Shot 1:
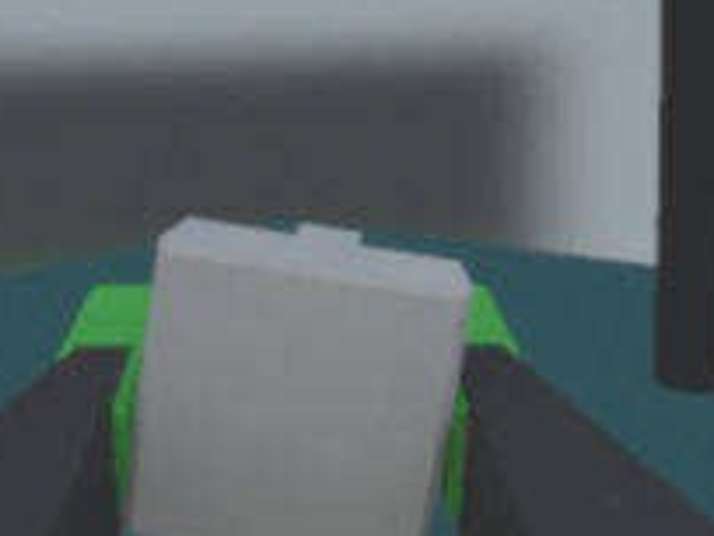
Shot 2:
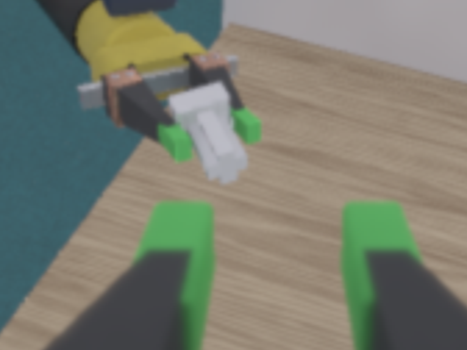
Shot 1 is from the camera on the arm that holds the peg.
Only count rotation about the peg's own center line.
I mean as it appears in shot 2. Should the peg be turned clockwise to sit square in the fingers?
Yes
